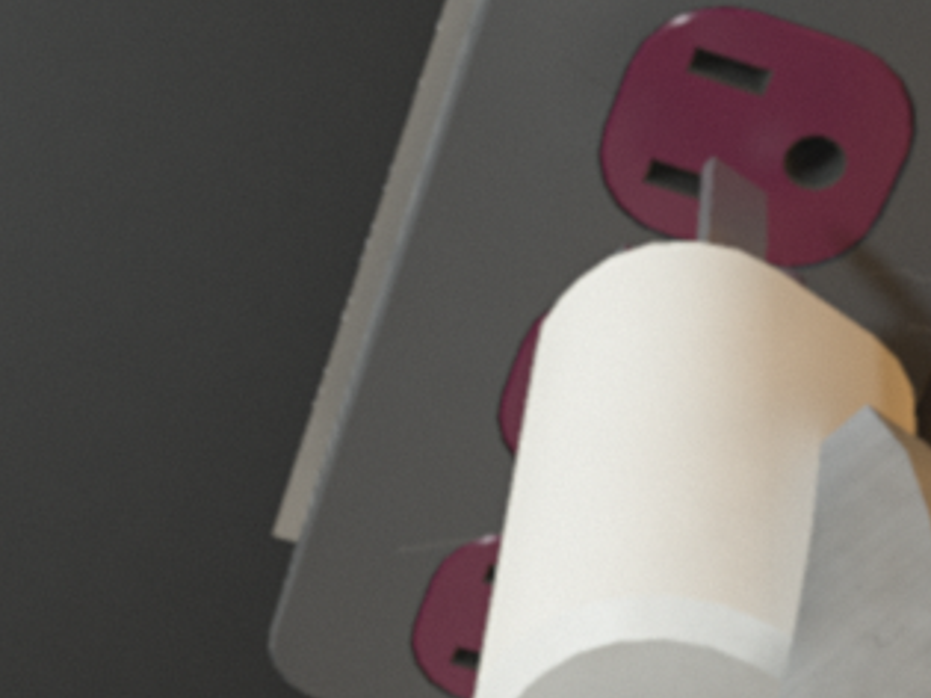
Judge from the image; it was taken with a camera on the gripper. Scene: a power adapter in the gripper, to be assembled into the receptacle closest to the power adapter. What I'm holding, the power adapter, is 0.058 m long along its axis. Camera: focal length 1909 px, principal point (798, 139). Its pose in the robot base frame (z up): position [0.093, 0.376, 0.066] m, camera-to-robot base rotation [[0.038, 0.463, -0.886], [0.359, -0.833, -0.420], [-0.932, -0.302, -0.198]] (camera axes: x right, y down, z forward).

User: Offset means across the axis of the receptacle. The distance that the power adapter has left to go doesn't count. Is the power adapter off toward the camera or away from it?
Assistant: away

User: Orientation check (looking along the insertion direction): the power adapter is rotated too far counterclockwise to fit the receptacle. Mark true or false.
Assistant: False

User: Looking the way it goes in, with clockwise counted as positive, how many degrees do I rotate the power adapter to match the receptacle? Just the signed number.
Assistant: -20

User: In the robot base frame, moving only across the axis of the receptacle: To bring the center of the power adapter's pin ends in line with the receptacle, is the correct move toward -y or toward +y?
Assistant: +y

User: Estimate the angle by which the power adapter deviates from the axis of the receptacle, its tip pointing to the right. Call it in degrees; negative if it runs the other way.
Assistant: +2

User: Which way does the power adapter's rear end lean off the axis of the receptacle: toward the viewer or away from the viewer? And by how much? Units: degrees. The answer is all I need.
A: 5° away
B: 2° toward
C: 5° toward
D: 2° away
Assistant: A

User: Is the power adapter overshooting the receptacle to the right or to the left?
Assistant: left

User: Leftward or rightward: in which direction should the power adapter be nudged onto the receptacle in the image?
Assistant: Rightward

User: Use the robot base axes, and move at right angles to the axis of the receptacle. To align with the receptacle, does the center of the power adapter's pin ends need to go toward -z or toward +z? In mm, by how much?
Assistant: 0.1 mm -z

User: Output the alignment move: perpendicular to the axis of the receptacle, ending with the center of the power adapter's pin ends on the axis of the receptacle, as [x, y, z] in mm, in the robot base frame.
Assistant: [0.2, 6.2, -0.1]

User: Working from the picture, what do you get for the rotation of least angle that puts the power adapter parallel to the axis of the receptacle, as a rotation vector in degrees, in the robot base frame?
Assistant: [0, 0, 5]

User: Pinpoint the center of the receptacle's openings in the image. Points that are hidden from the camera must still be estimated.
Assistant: (757, 144)

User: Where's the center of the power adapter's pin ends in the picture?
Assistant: (733, 250)

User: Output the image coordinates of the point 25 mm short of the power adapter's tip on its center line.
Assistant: (724, 436)

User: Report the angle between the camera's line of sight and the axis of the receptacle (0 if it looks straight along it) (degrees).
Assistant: 29

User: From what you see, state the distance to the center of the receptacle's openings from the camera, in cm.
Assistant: 18.2 cm

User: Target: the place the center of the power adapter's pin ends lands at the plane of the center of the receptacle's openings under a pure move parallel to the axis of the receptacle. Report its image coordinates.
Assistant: (734, 196)
